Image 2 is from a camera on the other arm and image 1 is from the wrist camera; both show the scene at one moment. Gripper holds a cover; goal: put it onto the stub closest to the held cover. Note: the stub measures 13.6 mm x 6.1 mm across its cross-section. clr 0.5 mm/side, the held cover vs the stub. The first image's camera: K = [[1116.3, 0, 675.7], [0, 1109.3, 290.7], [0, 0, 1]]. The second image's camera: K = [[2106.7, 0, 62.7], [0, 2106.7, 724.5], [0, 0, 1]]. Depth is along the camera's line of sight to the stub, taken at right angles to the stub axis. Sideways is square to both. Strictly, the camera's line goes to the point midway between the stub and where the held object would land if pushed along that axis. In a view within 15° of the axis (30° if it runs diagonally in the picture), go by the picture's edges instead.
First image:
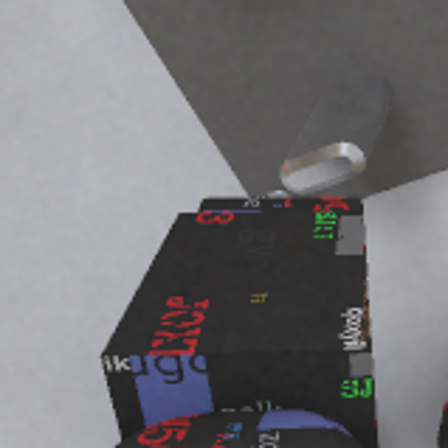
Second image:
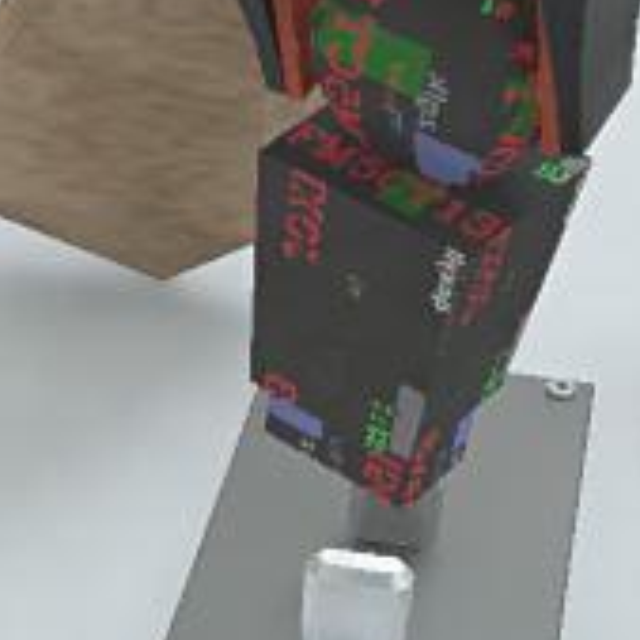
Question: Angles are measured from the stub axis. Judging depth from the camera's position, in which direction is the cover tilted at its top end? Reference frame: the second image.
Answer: Toward the camera's position
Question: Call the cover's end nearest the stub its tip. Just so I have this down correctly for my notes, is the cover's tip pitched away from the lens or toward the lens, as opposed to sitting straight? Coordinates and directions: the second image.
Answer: Away
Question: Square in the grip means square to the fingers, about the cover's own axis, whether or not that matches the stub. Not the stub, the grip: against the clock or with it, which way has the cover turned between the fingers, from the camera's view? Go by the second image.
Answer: with
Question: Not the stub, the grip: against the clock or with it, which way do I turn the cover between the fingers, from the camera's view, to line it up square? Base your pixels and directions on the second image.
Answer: against
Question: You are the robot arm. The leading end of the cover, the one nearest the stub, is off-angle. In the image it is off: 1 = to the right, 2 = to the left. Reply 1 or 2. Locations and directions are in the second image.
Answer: 2
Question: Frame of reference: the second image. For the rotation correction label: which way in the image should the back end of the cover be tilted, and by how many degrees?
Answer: Left, 5°
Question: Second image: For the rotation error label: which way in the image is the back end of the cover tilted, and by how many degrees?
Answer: Right, 5°
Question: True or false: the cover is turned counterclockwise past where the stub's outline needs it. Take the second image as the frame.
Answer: False
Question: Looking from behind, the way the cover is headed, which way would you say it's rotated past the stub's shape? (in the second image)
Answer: Clockwise.
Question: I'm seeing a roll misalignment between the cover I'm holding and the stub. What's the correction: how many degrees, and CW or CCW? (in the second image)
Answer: 25° CCW
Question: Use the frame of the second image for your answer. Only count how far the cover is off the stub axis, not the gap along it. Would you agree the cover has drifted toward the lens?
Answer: Yes
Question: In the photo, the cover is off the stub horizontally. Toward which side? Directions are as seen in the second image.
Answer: The left side
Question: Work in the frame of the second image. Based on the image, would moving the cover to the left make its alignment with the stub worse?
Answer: Yes
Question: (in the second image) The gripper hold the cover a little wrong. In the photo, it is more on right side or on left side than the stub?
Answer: Left side
